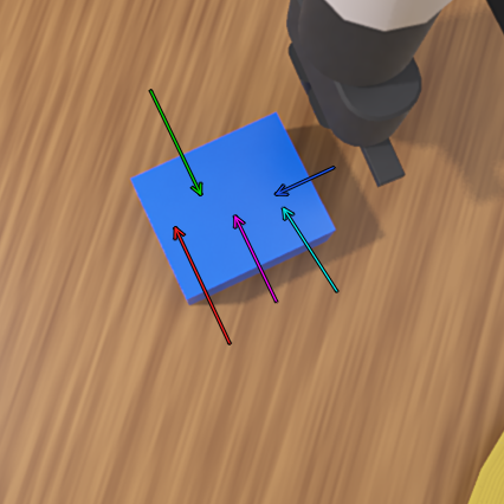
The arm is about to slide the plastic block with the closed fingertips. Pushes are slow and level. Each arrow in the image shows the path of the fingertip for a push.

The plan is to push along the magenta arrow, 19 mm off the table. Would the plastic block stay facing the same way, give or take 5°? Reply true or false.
true
